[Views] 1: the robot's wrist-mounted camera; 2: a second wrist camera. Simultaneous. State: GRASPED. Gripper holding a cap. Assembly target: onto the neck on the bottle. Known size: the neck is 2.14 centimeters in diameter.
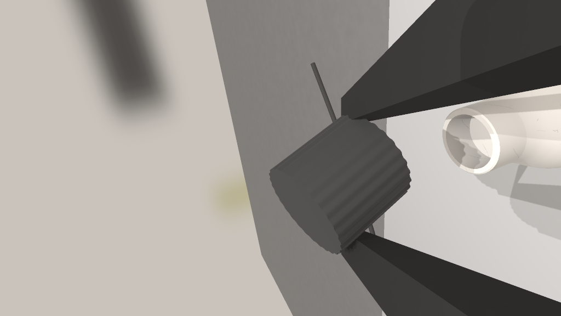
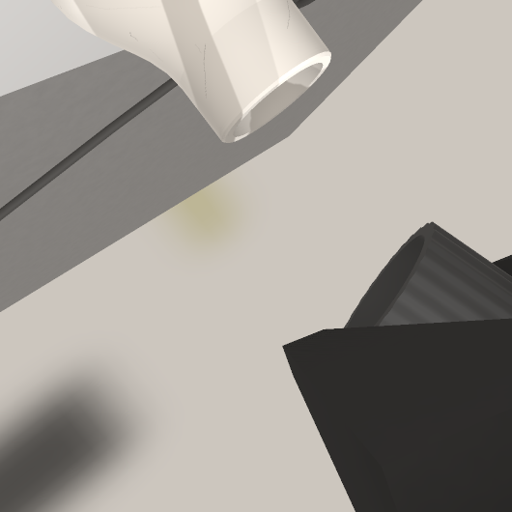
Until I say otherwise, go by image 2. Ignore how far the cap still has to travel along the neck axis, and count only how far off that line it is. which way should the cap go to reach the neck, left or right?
right
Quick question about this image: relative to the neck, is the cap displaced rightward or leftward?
It's displaced leftward.
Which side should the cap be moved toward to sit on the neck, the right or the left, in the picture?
right
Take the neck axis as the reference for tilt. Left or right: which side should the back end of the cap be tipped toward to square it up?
Left
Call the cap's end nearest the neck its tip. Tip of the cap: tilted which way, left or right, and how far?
18° to the left
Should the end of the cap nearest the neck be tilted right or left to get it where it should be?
right
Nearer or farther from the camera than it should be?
nearer
